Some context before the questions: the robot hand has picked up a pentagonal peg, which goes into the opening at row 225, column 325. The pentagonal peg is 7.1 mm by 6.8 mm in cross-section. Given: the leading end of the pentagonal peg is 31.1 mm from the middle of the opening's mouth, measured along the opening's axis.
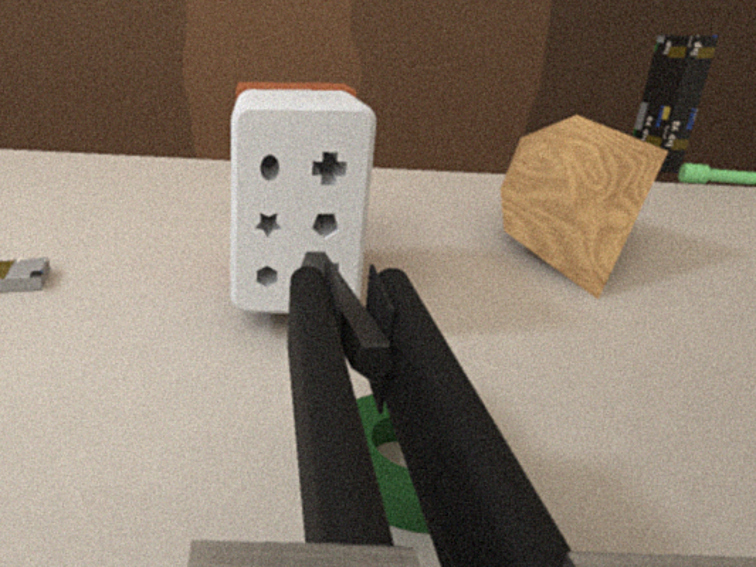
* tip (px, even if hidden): (314, 263)
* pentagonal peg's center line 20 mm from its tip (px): (333, 294)
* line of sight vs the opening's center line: 20°
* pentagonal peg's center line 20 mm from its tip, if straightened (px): (323, 301)

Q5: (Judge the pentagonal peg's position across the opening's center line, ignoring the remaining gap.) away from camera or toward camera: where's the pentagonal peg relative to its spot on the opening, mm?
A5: toward camera, 2.9 mm

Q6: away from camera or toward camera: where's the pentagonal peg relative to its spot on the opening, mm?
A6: toward camera, 2.9 mm

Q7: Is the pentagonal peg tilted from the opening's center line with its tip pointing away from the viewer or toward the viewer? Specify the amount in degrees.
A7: 3° away
